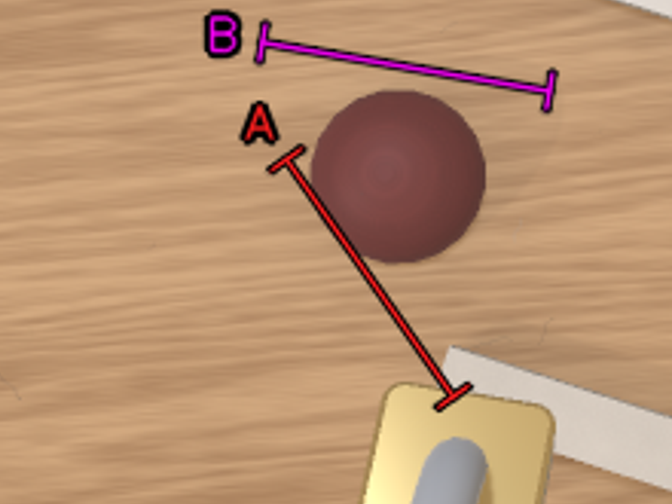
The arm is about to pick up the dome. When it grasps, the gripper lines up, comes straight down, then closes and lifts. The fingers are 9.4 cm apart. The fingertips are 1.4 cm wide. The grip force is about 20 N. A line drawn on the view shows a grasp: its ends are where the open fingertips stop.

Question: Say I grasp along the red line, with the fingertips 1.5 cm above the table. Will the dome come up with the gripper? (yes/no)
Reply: no
